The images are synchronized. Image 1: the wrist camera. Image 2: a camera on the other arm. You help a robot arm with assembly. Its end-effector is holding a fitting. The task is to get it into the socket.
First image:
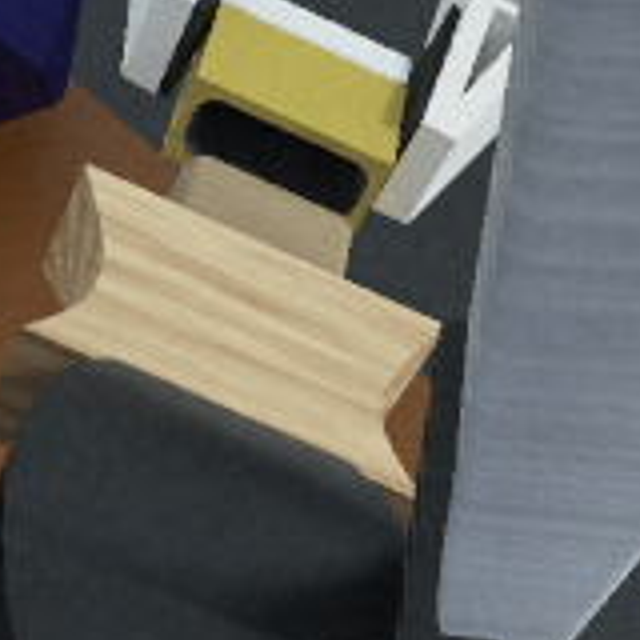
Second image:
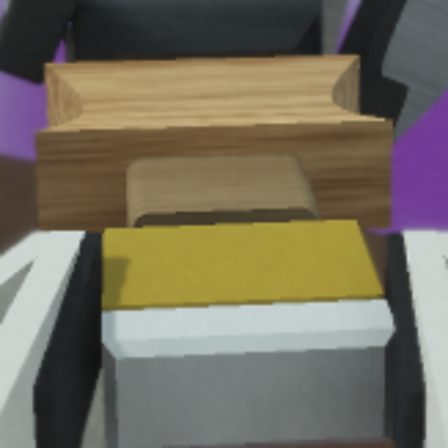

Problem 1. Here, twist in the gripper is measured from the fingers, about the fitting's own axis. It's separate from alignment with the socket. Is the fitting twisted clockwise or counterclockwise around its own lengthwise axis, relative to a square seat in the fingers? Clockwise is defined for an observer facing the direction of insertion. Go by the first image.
Clockwise
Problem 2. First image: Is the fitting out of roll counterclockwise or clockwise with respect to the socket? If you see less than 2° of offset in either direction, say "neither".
neither
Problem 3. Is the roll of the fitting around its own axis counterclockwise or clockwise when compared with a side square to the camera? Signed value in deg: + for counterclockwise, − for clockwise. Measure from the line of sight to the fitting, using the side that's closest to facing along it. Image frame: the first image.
-13
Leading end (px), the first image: [263, 207]
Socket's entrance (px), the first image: [275, 160]
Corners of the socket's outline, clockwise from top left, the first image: [204, 96], [372, 172], [342, 222], [179, 148]
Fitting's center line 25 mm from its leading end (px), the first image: [226, 355]
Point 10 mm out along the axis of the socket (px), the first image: [262, 212]
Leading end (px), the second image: [225, 236]
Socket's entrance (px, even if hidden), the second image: [231, 274]
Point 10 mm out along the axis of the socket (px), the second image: [224, 233]
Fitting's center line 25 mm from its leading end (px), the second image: [211, 152]
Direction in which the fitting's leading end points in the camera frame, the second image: [0.10, 0.29, -0.95]
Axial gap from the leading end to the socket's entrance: 9.1 mm
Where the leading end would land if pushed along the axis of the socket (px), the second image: [231, 274]
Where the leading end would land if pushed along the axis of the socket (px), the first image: [275, 160]
